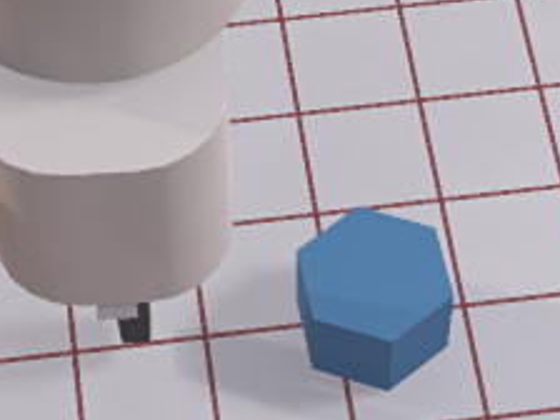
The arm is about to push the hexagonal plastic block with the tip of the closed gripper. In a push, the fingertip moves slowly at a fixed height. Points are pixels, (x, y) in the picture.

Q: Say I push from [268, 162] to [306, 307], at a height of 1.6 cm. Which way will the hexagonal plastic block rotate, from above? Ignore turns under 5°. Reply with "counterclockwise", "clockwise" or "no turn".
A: counterclockwise
